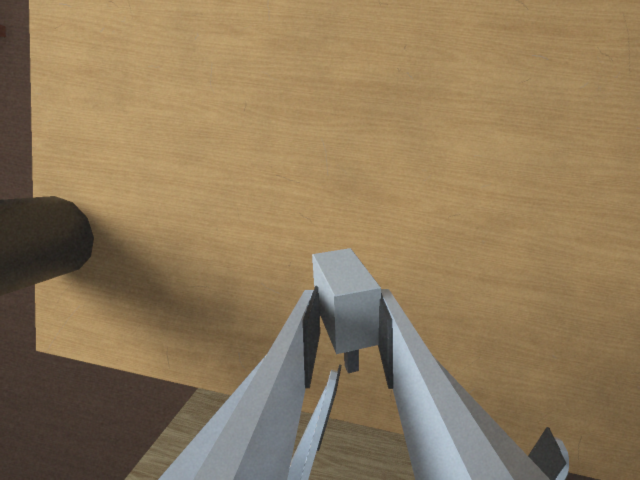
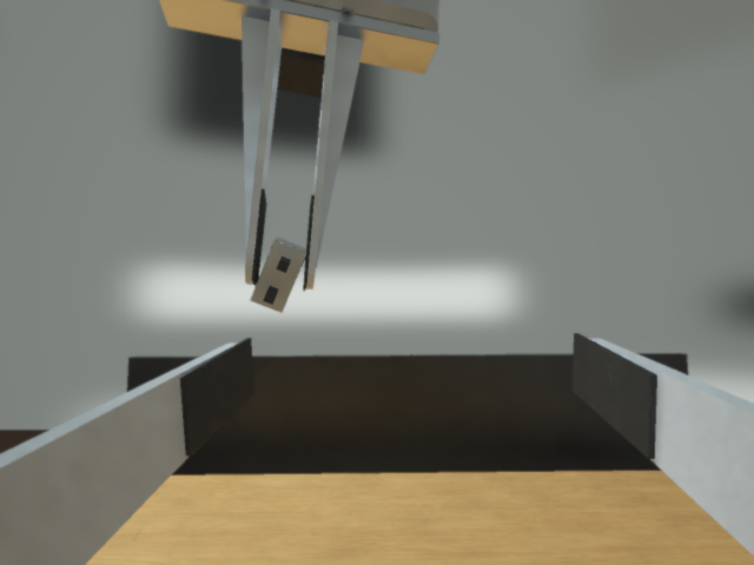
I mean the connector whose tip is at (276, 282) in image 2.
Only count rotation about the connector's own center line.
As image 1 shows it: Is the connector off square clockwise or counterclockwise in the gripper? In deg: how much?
17 degrees counterclockwise
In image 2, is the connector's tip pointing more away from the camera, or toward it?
Toward
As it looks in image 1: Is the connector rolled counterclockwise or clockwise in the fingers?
Counterclockwise
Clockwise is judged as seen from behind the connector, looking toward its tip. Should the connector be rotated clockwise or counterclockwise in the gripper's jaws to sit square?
Clockwise
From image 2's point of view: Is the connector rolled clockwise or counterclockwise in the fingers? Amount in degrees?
17 degrees clockwise
